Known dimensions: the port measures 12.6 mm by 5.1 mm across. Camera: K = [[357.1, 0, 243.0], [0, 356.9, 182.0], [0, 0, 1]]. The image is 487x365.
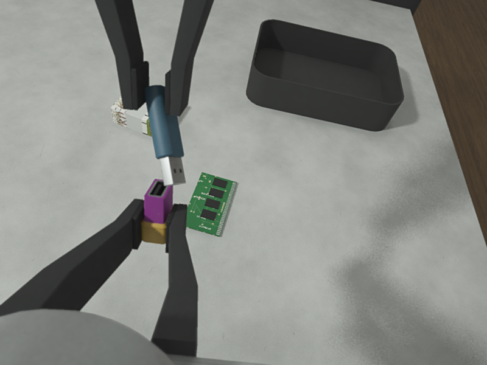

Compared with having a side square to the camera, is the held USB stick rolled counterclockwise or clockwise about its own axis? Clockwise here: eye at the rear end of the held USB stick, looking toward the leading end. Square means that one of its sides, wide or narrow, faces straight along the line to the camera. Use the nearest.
Clockwise
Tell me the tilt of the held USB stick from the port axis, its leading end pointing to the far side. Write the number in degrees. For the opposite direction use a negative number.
-33
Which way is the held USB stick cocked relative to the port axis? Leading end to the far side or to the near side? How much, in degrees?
33° to the near side
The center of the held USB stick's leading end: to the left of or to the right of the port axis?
Right
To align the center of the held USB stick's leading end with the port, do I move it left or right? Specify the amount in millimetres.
7 mm left
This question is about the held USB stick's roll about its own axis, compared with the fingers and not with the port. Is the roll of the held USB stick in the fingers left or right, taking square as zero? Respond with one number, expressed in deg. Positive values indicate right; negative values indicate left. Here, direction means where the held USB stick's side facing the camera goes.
-17
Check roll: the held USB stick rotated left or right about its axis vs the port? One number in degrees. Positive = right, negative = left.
-12
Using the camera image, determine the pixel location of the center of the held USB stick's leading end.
(175, 184)
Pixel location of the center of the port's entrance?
(159, 188)
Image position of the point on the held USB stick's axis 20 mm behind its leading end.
(167, 139)
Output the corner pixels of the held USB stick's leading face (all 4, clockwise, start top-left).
(164, 186), (173, 184), (186, 183), (177, 185)
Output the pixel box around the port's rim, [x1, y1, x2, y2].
[149, 181, 168, 196]
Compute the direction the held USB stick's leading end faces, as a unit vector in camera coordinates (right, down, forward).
[0.18, 0.98, -0.02]
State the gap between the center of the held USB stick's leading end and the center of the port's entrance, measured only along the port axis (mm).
3
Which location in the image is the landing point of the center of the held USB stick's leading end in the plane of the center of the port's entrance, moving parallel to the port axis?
(175, 190)
